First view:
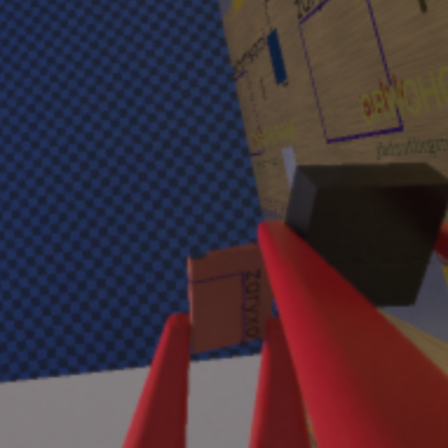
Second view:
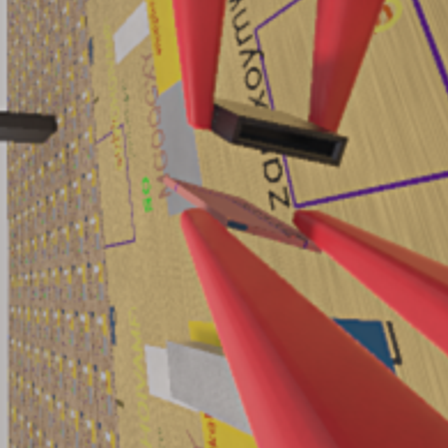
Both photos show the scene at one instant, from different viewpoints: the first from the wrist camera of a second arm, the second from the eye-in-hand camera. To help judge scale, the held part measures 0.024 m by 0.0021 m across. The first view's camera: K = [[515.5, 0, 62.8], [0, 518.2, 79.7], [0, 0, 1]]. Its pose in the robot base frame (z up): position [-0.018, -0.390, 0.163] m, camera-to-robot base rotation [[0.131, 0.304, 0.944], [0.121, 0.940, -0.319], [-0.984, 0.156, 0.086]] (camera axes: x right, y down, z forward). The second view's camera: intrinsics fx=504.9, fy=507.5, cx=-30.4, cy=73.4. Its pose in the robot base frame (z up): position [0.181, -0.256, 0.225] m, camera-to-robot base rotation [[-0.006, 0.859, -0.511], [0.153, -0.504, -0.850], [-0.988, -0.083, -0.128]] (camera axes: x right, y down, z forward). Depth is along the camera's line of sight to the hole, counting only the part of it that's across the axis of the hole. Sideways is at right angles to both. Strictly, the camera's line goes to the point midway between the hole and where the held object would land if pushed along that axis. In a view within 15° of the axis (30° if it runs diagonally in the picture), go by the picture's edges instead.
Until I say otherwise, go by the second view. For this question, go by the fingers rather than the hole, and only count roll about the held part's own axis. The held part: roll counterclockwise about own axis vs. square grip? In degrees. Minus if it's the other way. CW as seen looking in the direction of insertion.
-16
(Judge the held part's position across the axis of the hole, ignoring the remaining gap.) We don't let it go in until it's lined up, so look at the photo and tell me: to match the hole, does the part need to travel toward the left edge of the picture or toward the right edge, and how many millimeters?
Toward the right edge, 23.3 mm
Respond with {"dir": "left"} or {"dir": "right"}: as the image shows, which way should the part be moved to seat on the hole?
{"dir": "right"}
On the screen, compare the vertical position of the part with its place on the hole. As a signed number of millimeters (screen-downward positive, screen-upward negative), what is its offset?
+14.6 mm
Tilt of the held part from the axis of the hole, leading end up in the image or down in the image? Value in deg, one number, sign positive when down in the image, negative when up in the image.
3
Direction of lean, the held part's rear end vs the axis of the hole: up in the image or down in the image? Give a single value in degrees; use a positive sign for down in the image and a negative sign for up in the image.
-3
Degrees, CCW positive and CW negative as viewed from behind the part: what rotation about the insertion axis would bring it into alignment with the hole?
5°
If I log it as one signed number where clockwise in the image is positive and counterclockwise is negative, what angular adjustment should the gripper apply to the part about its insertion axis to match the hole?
-5°
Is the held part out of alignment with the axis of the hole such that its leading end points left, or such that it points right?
Left
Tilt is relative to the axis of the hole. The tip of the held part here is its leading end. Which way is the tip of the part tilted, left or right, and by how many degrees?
Left, 8 degrees
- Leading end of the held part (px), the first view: (230, 249)
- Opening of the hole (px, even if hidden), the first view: (341, 294)
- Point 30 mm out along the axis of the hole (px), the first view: (316, 383)
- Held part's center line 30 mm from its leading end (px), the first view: (231, 337)
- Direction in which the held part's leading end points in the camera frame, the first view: [-0.11, -0.95, -0.31]
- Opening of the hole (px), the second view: (289, 141)
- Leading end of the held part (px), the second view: (202, 190)
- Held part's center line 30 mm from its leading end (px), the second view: (269, 233)
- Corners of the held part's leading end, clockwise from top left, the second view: (165, 175), (242, 197), (239, 204), (162, 182)
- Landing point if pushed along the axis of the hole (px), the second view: (200, 188)
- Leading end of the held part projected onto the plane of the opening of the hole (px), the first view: (231, 245)
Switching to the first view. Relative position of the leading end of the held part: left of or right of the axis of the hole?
Left
